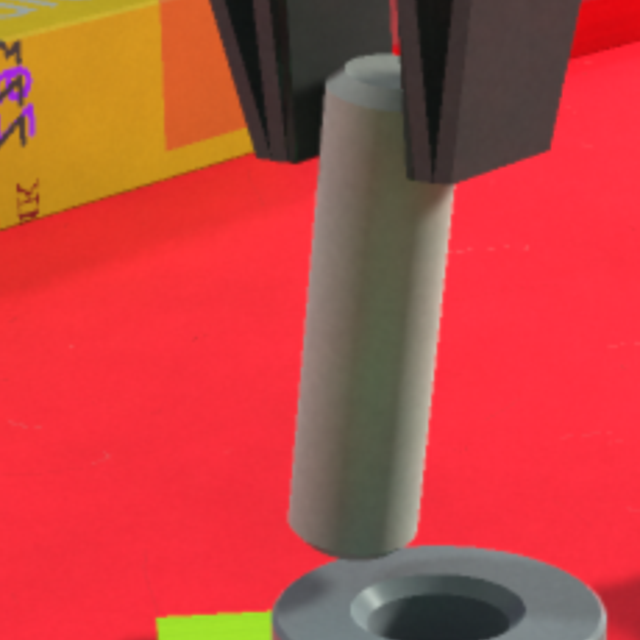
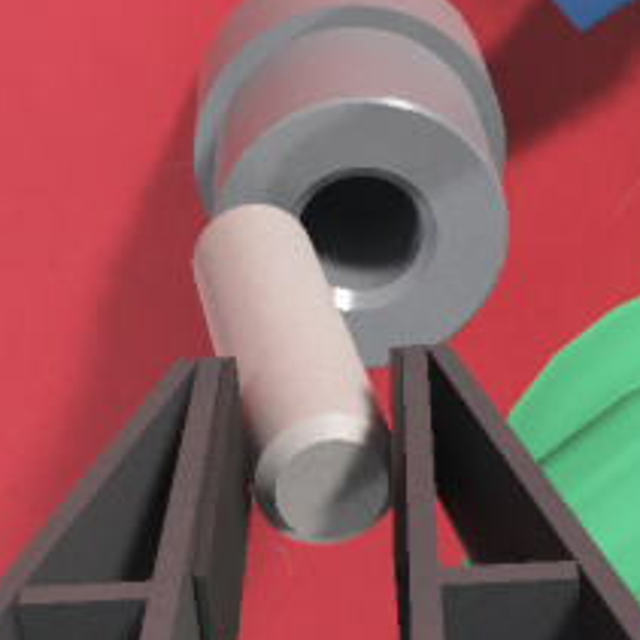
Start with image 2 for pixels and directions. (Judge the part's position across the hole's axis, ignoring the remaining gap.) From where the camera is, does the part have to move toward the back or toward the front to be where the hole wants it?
back

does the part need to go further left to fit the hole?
no

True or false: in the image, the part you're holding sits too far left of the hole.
True

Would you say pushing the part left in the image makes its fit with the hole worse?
Yes

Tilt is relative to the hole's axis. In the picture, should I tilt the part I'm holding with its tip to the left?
No
